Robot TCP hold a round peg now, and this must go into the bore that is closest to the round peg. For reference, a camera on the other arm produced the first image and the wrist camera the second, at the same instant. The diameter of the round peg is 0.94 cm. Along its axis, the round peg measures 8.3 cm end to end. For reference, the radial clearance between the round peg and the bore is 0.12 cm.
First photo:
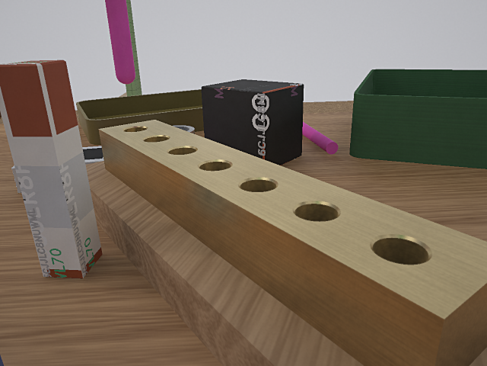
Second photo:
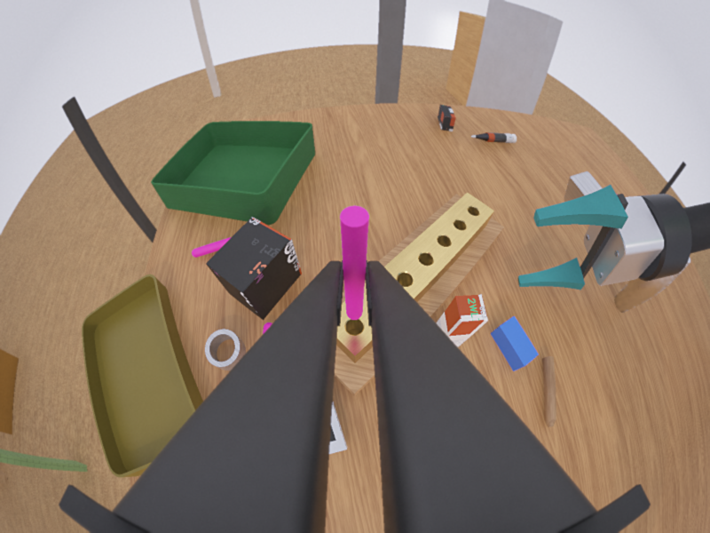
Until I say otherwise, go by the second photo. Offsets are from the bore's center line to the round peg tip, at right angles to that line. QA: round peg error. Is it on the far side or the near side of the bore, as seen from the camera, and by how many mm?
Near side, 1 mm
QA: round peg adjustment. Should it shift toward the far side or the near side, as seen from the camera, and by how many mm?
Far side, 1 mm
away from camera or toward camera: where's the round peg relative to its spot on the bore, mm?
toward camera, 1 mm
